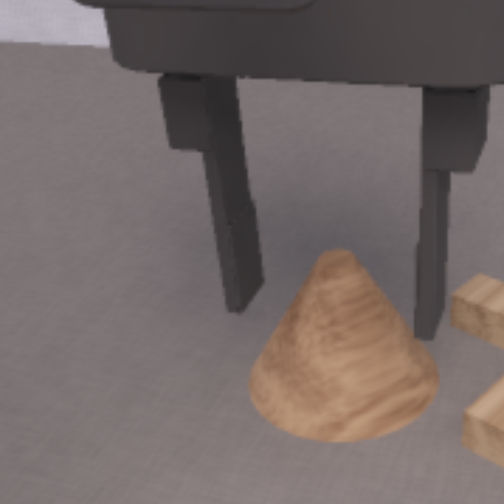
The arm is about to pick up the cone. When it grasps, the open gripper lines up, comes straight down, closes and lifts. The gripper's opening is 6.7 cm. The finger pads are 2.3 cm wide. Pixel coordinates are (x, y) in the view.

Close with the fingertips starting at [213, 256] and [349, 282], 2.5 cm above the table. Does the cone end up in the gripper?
No.
